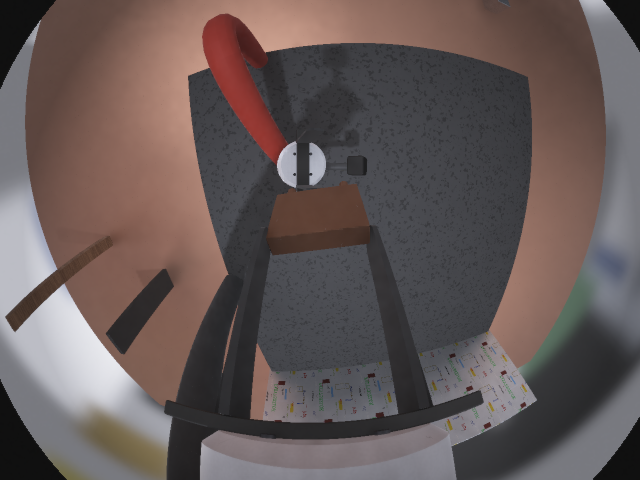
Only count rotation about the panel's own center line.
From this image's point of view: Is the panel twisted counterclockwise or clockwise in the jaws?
Counterclockwise
